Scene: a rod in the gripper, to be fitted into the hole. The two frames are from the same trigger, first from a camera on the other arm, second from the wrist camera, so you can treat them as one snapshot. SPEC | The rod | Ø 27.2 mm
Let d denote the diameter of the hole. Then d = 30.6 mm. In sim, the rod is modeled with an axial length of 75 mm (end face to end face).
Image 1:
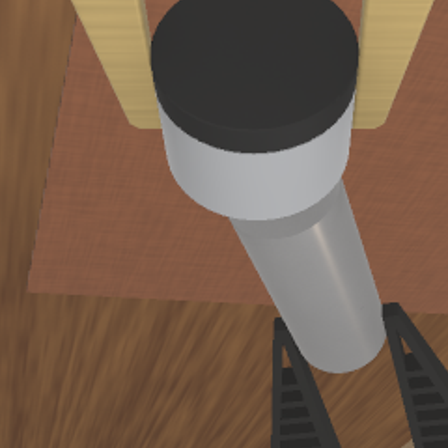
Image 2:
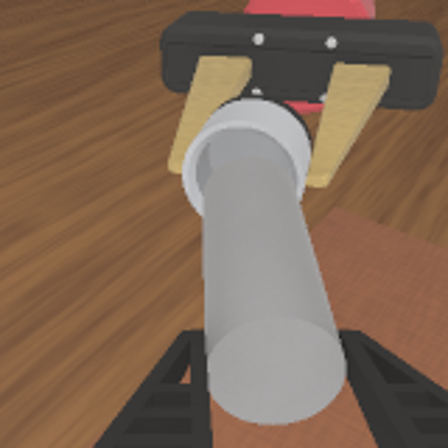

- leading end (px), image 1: [280, 187]
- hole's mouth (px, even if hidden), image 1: [257, 144]
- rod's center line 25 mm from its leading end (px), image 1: [304, 244]
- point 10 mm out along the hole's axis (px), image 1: [258, 173]
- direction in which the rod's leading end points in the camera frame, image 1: [-0.24, -0.44, -0.86]
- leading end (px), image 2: [249, 199]
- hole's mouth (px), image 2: [241, 179]
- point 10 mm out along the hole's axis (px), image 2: [235, 193]
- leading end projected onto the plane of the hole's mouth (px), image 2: [257, 179]
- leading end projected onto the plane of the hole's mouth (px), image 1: [280, 146]
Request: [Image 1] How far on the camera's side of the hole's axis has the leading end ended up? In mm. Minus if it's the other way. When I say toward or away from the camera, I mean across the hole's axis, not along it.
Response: +0.7
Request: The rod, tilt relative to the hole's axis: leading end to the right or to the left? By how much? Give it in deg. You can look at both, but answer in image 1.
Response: 14° left
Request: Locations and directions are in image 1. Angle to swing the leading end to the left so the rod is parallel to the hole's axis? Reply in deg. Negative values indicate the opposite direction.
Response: -14
